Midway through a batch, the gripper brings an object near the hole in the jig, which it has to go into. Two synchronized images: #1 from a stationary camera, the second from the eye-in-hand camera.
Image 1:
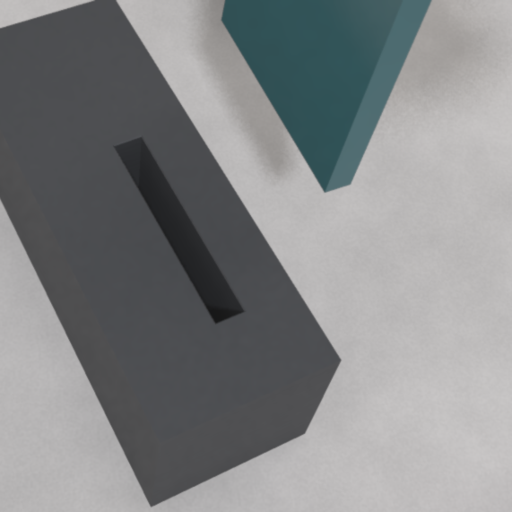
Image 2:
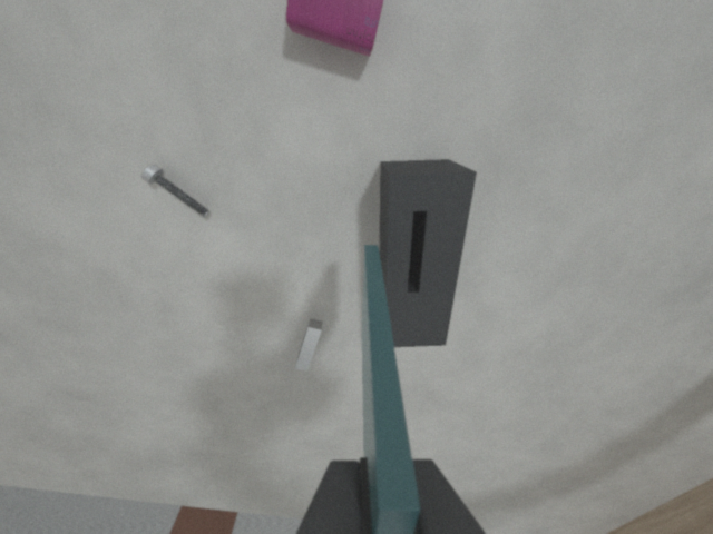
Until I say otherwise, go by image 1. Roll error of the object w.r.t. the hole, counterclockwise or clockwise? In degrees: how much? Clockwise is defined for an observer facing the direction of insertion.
Clockwise, 3°

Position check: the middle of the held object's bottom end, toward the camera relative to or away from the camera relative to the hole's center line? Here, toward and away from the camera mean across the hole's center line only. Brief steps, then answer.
Image 1: tip at (282, 99), hole at (176, 224)
Image 2: tip at (369, 290), hole at (416, 255)
Let g be the gap along the axis, d the offset away from image 1's camera, and s the offset to the right in image 1
s ≈ 17.4 mm
In image 1 it looks 28.8 mm out along the axis: 0.55 g + 0.83 d - 0.06 s = 28.8
In image 2 it looks -27.8 mm across the axis (right is positive): -0.89 d - 0.45 s = -27.8
Solving: g = 20.4 mm, d = 22.4 mm
Answer: Away

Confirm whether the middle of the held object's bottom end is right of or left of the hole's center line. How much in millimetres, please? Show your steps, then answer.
Tip at (282, 99), hole at (176, 224)
Gap along the axis ≈ 20.6 mm
Pushed straight in, it lands at (268, 158)
Its miss has a component of 78.3 px right
Scale that way ≈ 4.49 px/mm
Offset = 78.3 / 4.49 = 17.4 mm
Answer: Right, 17.4 mm

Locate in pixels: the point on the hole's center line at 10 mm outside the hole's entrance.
(179, 198)

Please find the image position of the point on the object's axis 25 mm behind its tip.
(308, 12)

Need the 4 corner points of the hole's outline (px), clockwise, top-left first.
(114, 145), (141, 136), (244, 310), (215, 323)

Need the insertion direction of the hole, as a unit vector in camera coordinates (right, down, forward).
[-0.09, 0.51, 0.86]

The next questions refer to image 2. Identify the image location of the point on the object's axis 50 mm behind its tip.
(374, 373)

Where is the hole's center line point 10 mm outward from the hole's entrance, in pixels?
(420, 264)

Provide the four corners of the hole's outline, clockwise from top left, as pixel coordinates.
(413, 211), (427, 211), (418, 293), (407, 293)

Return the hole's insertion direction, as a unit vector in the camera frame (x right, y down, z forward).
[-0.03, -0.49, 0.87]

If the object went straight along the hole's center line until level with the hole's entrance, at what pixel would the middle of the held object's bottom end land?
(366, 269)
